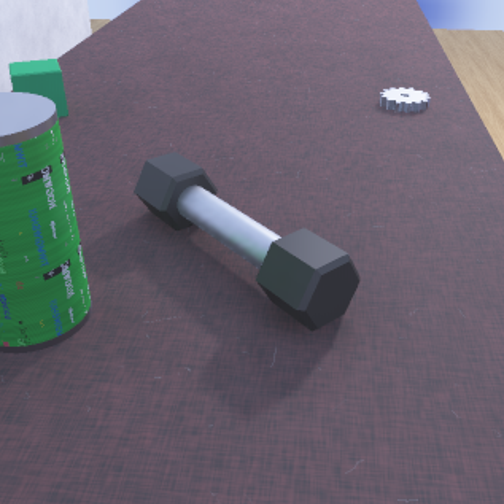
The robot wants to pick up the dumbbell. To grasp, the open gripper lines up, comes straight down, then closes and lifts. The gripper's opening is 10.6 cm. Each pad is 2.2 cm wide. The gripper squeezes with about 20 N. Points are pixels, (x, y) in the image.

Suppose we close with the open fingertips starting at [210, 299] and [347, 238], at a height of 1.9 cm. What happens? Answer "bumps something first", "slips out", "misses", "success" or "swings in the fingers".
swings in the fingers
